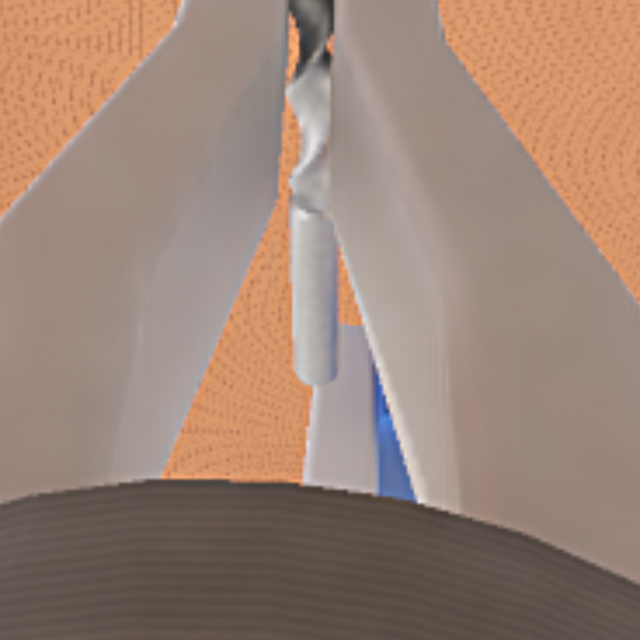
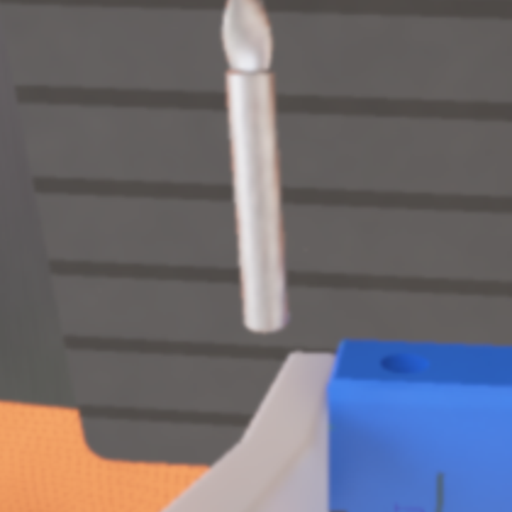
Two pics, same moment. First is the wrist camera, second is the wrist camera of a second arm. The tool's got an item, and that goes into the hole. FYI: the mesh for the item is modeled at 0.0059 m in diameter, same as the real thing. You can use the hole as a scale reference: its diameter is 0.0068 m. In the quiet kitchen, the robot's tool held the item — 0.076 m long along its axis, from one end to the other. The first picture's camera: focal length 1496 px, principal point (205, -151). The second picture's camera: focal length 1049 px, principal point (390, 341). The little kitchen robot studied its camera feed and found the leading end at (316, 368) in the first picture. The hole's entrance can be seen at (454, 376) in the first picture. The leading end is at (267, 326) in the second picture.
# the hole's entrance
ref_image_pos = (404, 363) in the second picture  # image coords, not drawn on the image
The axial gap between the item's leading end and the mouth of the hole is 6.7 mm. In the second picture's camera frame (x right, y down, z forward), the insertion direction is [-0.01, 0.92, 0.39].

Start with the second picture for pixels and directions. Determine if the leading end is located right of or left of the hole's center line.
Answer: Left
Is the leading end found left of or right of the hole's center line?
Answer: Left
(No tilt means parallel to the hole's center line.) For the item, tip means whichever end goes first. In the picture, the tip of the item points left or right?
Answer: right
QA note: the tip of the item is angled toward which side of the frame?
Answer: Right
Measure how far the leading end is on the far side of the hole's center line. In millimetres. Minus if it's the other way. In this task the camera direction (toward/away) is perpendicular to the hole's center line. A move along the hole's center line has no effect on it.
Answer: -2
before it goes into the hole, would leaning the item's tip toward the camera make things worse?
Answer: yes
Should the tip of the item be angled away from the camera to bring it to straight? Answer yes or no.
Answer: yes
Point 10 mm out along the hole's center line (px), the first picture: (460, 334)
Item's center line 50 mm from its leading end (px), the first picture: (312, 104)
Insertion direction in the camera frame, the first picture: [0.02, 0.77, 0.63]
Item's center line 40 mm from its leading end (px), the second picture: (246, 19)
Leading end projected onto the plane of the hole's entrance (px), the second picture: (268, 370)
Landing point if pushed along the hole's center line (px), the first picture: (315, 396)
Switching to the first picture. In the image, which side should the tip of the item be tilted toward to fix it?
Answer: Left
